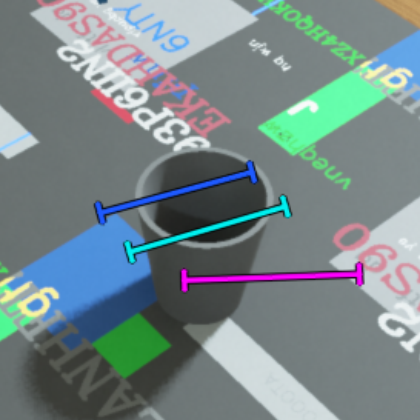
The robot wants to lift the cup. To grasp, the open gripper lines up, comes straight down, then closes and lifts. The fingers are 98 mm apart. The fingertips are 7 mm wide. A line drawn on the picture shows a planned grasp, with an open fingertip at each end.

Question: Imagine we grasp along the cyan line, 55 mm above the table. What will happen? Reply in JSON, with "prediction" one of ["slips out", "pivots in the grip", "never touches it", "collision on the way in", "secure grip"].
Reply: {"prediction": "secure grip"}
